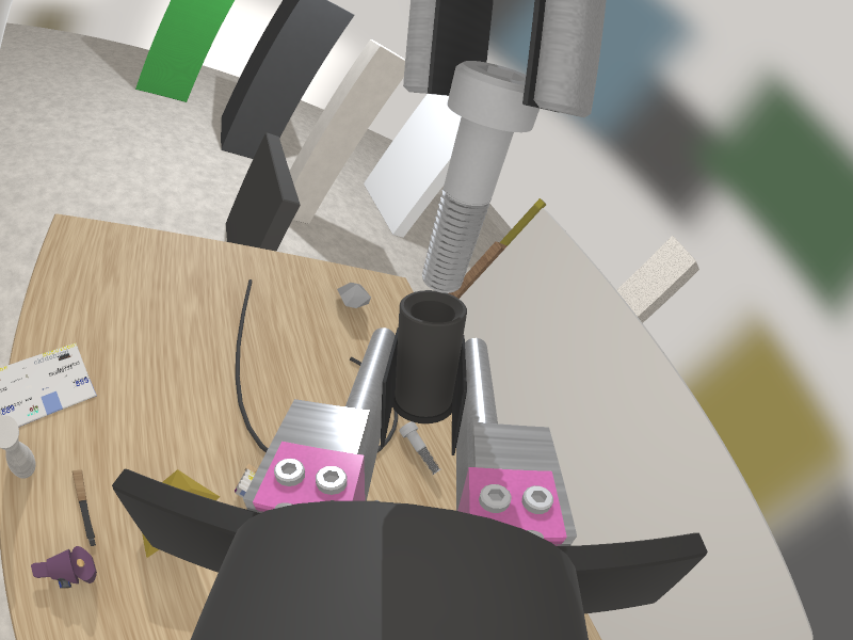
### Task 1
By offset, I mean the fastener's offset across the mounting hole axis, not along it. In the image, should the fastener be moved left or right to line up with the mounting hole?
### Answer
Left

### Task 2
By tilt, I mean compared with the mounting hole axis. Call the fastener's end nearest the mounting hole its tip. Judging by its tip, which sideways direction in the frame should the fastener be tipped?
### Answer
Right

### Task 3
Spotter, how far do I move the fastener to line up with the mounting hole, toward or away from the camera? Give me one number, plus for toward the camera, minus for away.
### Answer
+3.3 mm

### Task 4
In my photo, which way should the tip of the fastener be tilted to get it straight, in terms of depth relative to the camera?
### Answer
Toward the camera

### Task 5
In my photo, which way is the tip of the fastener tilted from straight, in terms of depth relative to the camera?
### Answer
Away from the camera

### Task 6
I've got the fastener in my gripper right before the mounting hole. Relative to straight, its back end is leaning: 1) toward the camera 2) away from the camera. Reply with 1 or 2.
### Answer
1
